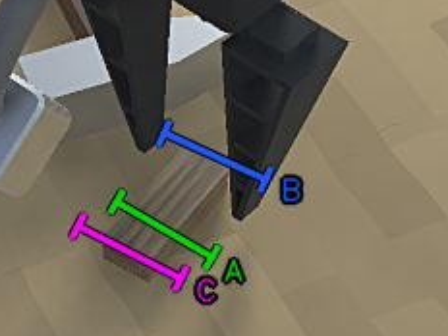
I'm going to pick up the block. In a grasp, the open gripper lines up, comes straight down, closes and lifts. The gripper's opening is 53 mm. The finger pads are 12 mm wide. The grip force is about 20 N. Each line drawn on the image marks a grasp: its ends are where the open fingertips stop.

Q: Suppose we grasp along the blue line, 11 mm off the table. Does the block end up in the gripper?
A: No.
